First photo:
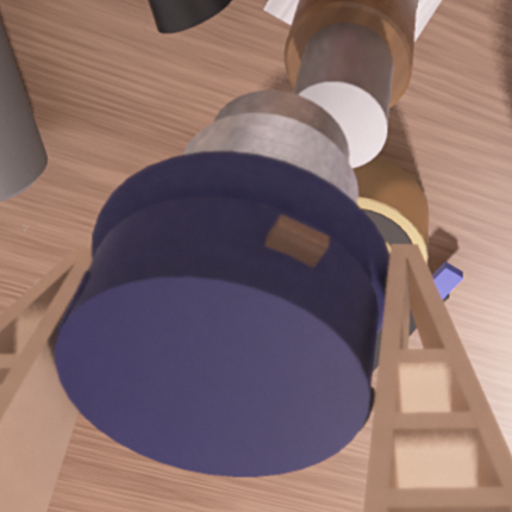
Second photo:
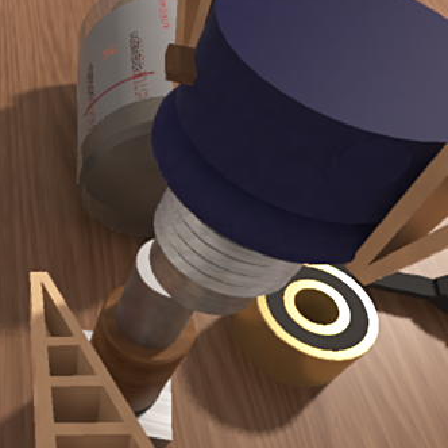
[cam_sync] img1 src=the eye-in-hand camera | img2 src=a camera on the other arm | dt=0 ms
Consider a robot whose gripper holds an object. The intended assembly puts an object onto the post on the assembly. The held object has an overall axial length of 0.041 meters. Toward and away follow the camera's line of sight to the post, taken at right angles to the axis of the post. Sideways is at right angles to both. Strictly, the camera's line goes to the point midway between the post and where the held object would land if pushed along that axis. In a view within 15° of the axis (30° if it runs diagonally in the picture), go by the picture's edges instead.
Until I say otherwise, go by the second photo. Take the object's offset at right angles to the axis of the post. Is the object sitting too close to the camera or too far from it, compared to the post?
Too close
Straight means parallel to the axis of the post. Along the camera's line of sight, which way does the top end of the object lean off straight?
Away from the camera
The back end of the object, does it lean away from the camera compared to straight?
Yes
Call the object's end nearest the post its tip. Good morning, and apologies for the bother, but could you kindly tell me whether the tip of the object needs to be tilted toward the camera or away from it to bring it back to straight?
Away
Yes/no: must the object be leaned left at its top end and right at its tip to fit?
yes
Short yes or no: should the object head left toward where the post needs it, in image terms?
Yes
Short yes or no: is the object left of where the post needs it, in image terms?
No
